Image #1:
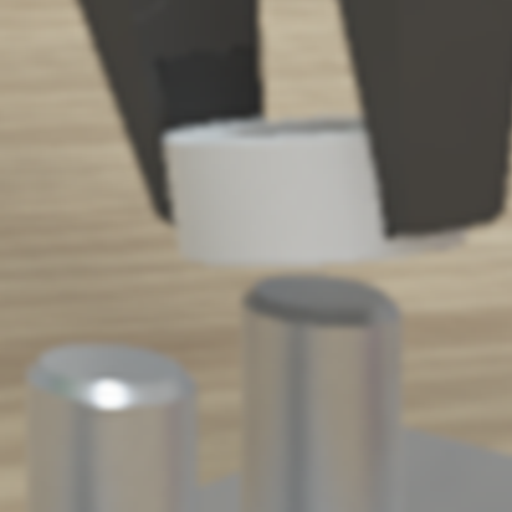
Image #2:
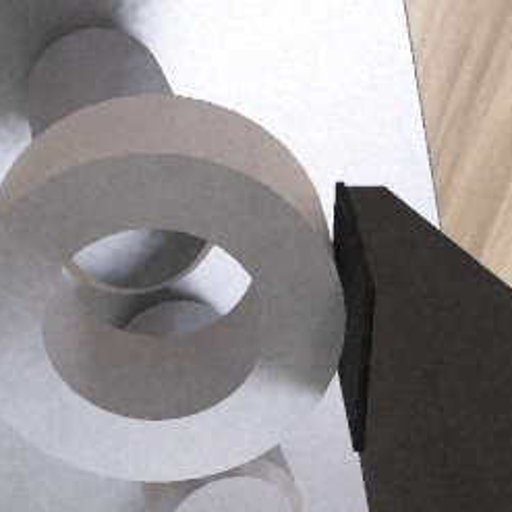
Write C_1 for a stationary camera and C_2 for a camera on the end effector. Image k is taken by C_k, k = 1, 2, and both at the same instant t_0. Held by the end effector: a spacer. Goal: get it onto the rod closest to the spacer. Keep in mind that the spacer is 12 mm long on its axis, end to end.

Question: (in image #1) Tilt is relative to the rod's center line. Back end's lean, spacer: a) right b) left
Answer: b
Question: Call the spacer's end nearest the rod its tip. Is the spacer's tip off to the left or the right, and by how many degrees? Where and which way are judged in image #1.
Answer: The right, 8°
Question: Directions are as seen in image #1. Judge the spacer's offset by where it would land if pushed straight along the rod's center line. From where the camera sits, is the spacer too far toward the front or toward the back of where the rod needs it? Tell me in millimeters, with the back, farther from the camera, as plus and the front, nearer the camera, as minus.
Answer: -1.0 mm
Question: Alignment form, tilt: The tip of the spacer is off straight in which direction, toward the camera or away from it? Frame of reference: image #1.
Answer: The tip is off straight by 8° toward the camera.
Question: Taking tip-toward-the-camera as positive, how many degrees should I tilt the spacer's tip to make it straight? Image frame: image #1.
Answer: -8 degrees
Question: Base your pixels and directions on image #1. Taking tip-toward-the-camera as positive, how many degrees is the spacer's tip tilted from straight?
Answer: 8 degrees
